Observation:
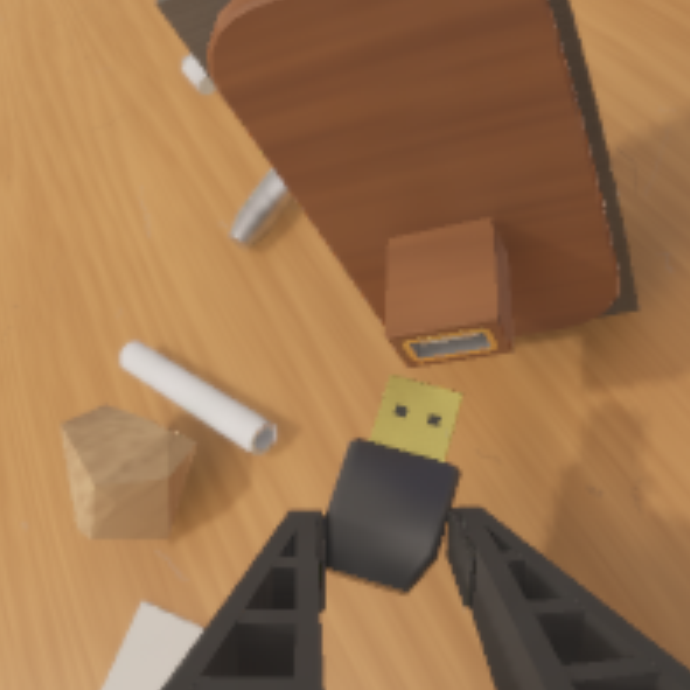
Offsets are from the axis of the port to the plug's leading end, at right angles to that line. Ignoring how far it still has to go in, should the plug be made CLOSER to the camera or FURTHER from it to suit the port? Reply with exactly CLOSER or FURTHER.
CLOSER
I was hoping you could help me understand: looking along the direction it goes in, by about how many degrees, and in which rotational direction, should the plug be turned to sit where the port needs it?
23° counterclockwise
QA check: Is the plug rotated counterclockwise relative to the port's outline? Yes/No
No
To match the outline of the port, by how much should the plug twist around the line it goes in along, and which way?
Anticlockwise, 23°.
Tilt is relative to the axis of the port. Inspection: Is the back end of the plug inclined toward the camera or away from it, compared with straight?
The back end is inclined 5° away from the camera.
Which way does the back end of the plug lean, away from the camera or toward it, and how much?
Away from the camera, 5 degrees.
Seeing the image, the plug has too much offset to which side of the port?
The left
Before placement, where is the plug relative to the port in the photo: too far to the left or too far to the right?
It's too far to the left.
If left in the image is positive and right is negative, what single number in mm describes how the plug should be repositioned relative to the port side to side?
-3.8 mm
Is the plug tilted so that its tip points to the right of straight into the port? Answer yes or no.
yes
